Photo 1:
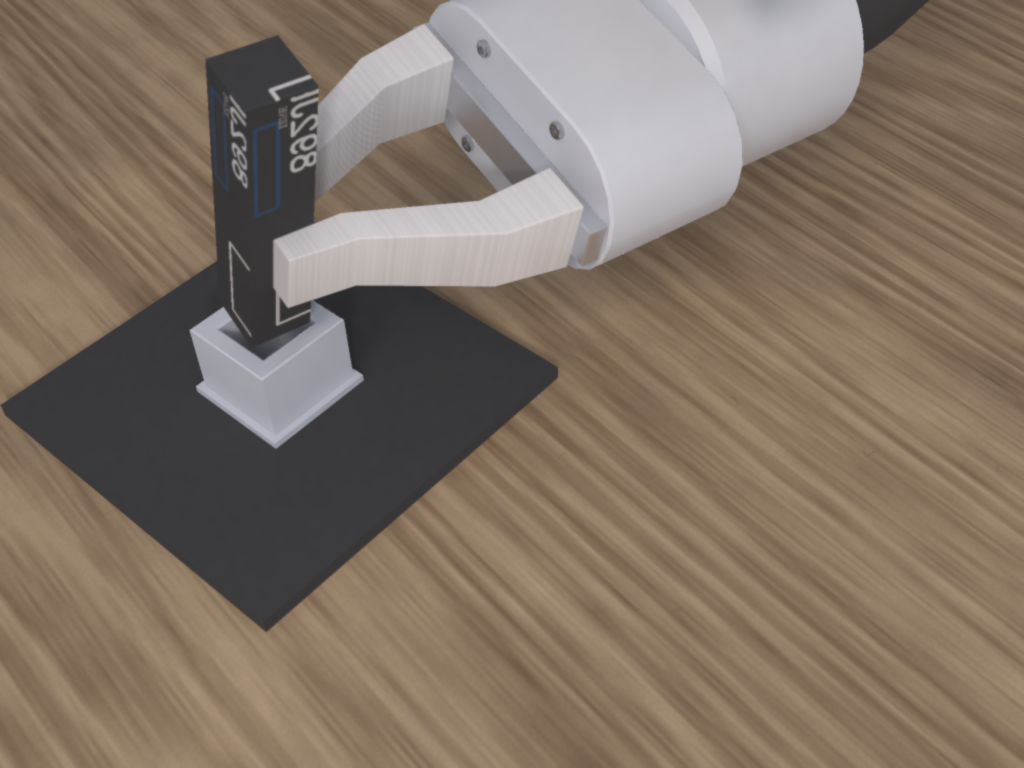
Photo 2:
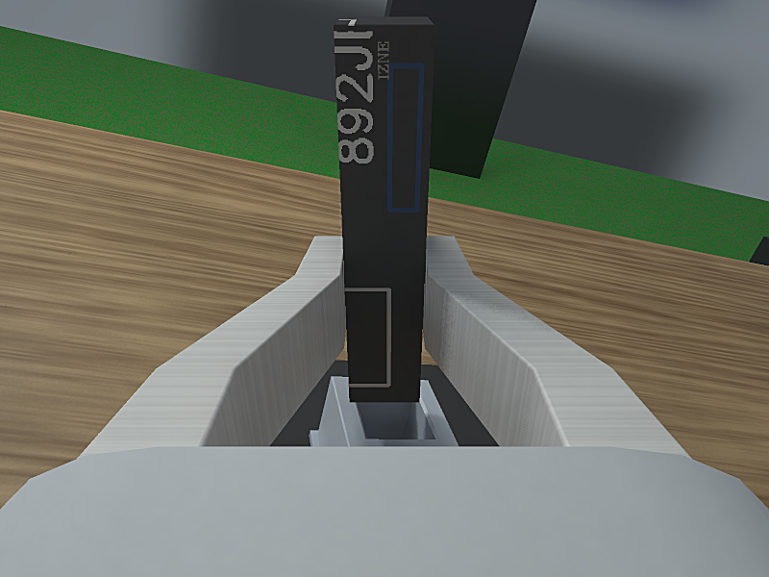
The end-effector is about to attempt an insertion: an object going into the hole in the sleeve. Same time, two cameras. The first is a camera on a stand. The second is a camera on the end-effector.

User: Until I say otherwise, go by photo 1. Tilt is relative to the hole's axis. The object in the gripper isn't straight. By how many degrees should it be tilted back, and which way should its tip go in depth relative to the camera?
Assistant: 12°, tip toward the camera
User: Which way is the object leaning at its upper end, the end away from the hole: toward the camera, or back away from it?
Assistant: Toward the camera
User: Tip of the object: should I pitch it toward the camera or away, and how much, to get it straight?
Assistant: Toward, 12°
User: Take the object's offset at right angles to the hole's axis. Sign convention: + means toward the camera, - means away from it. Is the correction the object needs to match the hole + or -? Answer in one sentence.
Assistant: The correction is -.
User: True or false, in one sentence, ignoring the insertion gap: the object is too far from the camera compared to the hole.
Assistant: False, it is not too far from the camera.
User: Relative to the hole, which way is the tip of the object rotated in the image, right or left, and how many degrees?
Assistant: Left, 7 degrees
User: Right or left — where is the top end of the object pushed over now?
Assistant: It is pushed over to the right.
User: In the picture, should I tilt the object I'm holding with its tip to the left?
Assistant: No
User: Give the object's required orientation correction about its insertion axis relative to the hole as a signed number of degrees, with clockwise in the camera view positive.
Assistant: -13°
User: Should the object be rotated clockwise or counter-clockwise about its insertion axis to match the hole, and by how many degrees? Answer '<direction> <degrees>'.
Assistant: counter-clockwise 13
